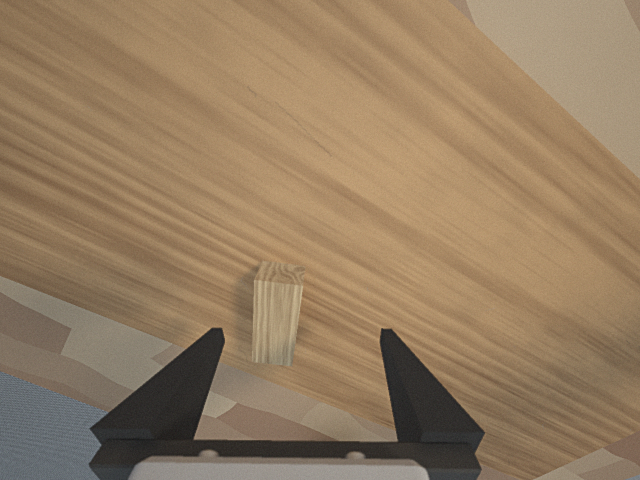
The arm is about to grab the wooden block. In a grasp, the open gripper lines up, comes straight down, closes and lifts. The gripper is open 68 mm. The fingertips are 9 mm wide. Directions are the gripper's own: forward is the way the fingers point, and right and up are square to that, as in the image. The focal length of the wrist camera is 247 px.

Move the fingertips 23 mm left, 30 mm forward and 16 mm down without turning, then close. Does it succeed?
Yes.

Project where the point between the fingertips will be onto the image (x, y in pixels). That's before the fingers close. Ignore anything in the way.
(266, 313)
